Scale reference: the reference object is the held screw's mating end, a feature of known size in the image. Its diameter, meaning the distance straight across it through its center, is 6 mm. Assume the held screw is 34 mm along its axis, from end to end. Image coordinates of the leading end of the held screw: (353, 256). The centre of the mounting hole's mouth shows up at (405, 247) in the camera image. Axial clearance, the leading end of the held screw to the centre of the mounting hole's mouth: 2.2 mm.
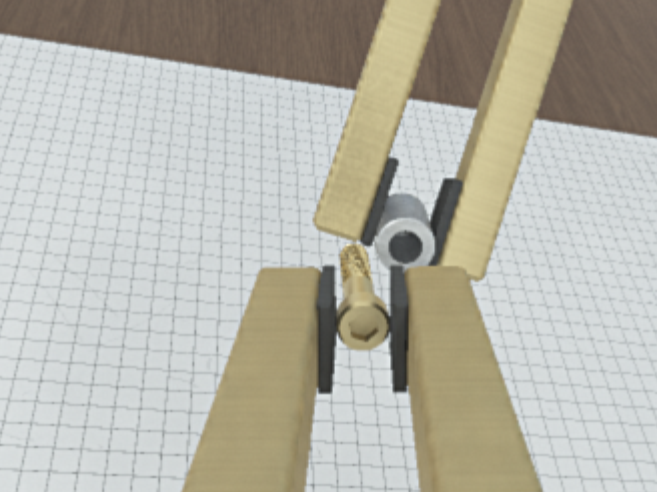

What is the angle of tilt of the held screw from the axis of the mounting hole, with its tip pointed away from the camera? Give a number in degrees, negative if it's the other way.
-4
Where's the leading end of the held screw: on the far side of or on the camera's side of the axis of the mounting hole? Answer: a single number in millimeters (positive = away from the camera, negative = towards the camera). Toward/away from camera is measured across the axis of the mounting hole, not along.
0.6
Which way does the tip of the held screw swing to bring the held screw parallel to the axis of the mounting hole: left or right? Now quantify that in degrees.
3° right
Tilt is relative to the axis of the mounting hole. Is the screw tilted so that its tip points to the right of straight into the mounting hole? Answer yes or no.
no
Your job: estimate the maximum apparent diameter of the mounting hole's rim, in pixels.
35
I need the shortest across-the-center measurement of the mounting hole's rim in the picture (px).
33
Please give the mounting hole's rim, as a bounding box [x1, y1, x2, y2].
[388, 230, 422, 263]
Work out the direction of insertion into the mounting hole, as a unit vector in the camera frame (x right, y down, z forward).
[-0.03, -0.16, 0.99]
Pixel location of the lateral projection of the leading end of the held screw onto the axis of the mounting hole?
(406, 250)
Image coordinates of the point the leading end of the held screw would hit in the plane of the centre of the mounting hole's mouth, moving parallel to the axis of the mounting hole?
(353, 253)
